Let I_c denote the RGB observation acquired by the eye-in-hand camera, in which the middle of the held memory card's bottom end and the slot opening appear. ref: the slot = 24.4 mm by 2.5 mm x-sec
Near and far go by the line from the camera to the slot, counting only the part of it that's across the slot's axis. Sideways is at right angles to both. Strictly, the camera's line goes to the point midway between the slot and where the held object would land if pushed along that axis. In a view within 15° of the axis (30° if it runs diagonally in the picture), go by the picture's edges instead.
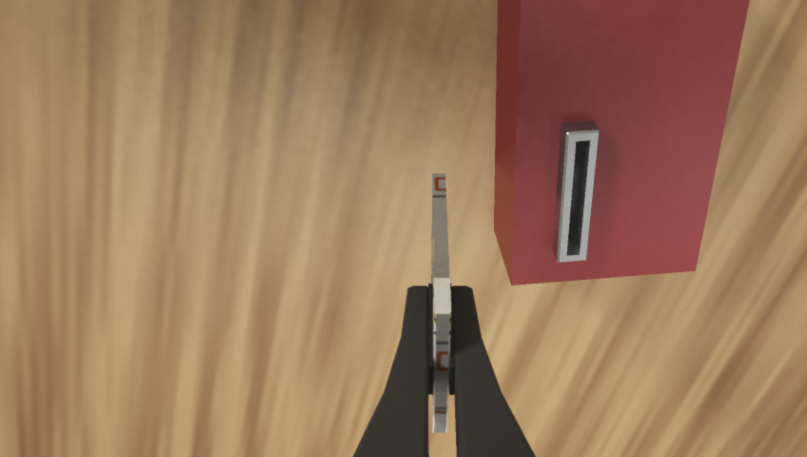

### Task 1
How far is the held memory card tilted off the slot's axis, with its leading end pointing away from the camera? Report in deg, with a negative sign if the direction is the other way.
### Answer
-3.2
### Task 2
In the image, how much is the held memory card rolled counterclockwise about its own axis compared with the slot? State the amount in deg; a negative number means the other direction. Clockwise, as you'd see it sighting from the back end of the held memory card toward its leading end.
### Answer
-2.0
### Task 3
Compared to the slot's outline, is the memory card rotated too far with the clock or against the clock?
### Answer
with
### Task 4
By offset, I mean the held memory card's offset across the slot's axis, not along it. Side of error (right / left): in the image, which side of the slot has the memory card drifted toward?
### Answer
Left
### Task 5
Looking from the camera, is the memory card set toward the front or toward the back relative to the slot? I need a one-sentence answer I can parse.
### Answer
It is set toward the front.
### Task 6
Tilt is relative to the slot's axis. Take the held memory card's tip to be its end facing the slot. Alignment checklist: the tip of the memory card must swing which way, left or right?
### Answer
left
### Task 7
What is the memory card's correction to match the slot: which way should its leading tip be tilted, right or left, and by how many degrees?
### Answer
Left, 6.4 degrees
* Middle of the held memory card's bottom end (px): (437, 232)
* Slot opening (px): (577, 200)
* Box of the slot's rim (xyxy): [566, 140, 590, 255]
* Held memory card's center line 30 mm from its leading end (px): (441, 366)
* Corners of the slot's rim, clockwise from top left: (576, 141), (590, 140), (579, 254), (566, 255)
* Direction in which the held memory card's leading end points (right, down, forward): [0.02, -0.61, 0.79]
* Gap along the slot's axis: 12 mm
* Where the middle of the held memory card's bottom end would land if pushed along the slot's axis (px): (431, 198)
